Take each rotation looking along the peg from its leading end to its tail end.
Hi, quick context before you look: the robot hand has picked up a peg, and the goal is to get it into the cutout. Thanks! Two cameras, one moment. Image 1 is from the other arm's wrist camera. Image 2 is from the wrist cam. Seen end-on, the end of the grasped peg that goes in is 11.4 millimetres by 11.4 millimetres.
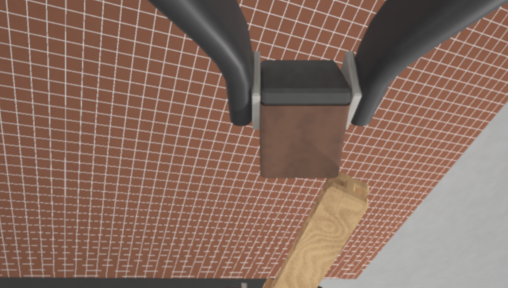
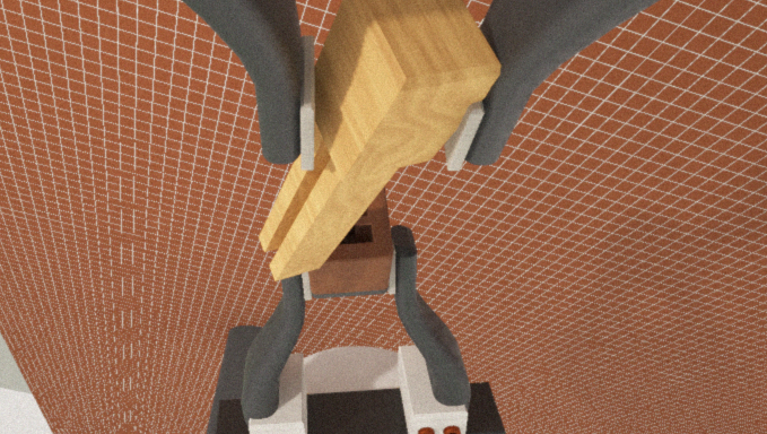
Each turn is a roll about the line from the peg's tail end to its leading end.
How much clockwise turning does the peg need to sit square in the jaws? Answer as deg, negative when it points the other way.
-22
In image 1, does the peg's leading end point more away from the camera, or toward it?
Toward
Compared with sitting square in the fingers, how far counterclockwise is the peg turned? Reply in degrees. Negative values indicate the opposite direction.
-22
